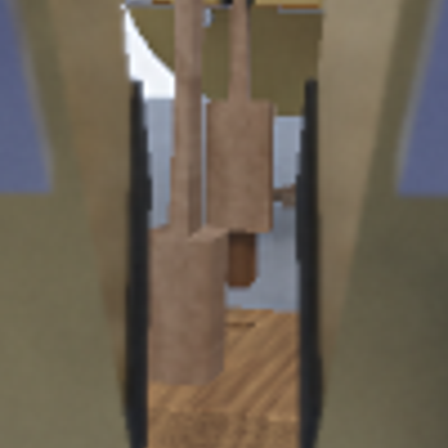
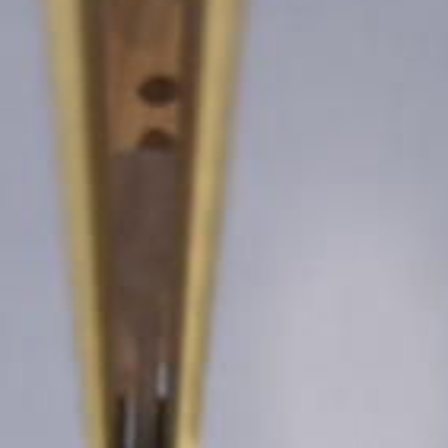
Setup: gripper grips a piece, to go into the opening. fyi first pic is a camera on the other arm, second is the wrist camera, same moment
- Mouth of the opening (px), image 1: x=239, y=325
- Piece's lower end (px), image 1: x=237, y=288
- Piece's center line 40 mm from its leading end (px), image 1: x=240, y=22
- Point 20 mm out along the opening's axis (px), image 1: x=243, y=195
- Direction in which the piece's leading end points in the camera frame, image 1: [-0.01, 0.99, 0.10]
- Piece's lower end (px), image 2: x=155, y=136
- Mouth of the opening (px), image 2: x=159, y=91
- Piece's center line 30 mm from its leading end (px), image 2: x=148, y=346
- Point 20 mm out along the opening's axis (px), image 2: x=159, y=236
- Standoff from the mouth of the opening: 0.0058 m
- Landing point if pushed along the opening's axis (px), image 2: x=155, y=95
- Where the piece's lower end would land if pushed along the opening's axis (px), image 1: x=236, y=326
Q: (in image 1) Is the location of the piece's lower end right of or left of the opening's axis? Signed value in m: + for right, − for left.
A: -0.0004
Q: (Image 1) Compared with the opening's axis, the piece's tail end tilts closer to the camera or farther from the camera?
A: Farther
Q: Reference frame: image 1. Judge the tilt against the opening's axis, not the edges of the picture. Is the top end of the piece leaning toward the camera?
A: No
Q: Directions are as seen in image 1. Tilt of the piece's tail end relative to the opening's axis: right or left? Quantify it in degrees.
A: Left, 1°
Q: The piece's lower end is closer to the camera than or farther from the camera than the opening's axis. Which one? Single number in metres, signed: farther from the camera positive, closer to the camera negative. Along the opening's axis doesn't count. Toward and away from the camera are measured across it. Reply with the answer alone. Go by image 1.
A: -0.0006
